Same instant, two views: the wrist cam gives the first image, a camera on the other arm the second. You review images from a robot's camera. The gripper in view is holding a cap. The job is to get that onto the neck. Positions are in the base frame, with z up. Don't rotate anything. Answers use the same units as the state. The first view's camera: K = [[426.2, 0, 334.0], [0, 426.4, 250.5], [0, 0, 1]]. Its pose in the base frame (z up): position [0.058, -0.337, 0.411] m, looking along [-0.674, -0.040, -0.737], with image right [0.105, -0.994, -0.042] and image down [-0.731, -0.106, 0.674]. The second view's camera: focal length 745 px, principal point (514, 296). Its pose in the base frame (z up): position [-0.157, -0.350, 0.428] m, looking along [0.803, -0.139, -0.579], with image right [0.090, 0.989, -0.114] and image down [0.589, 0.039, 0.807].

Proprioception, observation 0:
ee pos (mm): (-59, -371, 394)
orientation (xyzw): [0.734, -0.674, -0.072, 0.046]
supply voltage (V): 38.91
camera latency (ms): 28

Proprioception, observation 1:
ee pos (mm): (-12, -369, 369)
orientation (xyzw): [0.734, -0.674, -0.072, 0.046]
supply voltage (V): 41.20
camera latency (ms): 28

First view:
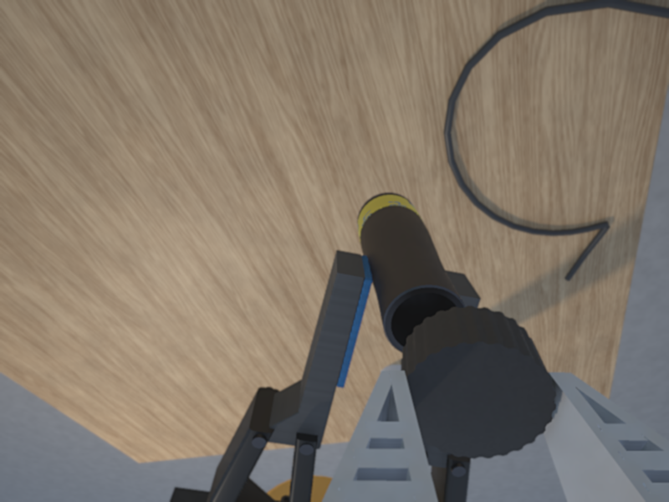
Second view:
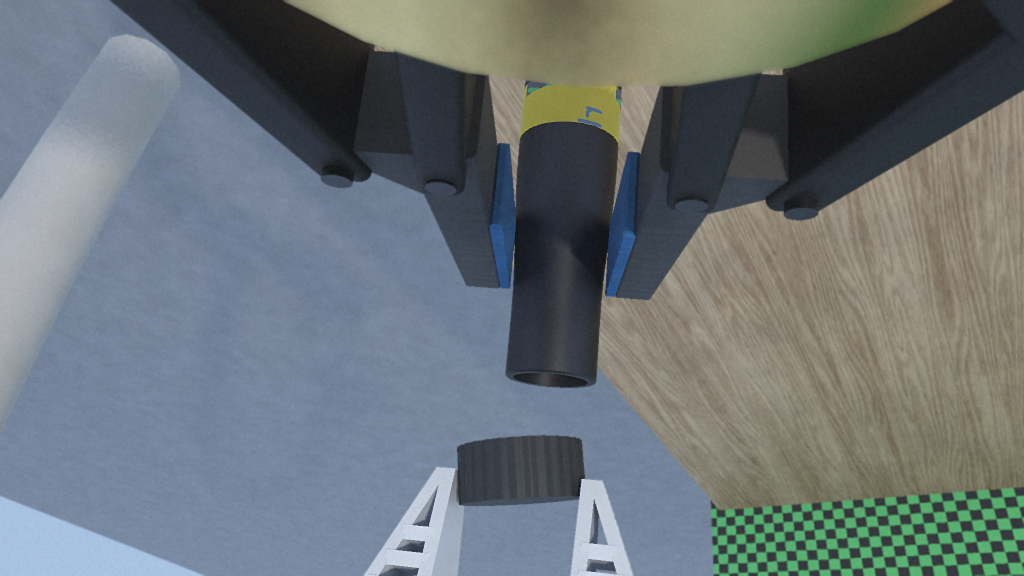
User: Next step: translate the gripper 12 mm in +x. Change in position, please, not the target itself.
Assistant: (12, 0, 0)
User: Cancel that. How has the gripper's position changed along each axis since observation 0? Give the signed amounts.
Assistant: (47, 2, -25)
